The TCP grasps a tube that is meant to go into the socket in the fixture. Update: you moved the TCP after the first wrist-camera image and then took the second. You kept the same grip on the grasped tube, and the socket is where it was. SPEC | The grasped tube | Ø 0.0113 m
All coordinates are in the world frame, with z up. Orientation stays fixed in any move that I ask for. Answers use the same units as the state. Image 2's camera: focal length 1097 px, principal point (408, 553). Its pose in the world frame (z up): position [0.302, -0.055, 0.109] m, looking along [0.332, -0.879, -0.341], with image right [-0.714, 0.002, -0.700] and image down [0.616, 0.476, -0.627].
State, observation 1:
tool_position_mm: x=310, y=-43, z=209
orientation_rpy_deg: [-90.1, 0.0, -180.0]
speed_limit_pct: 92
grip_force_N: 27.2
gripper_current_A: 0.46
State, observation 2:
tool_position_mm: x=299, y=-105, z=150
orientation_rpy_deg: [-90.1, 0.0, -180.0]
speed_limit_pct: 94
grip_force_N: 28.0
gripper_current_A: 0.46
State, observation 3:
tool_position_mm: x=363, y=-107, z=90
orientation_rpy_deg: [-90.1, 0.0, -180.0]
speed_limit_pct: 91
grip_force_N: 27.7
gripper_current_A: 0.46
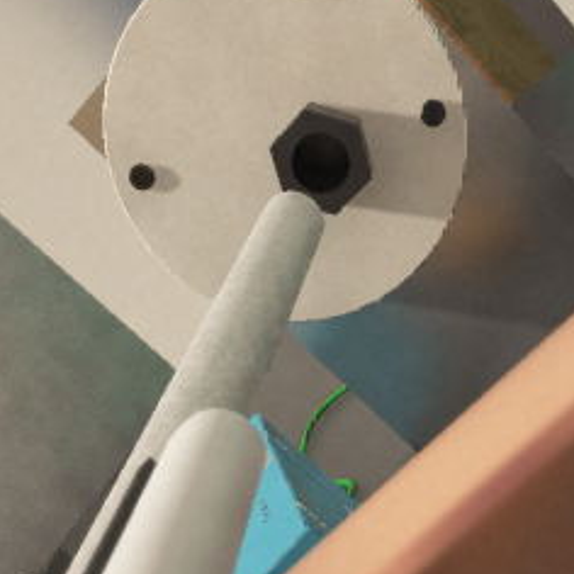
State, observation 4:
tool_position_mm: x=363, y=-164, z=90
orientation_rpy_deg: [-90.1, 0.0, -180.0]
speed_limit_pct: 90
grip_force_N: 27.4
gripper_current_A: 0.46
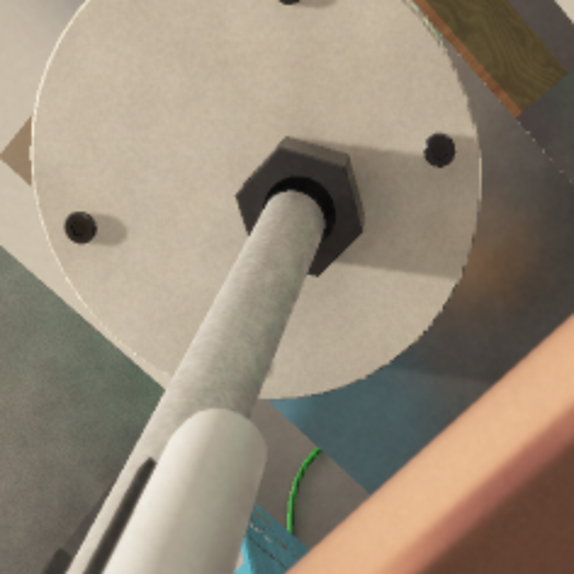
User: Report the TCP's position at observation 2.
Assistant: x=299, y=-105, z=150
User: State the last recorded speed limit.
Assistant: 90%
